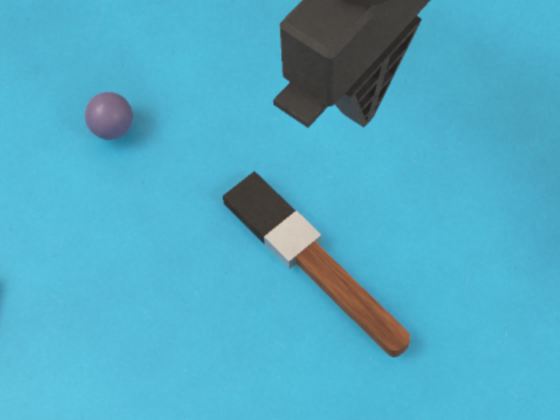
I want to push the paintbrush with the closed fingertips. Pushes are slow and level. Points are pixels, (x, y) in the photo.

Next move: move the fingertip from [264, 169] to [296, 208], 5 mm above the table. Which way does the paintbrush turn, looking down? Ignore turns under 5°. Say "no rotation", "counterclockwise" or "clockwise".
no rotation
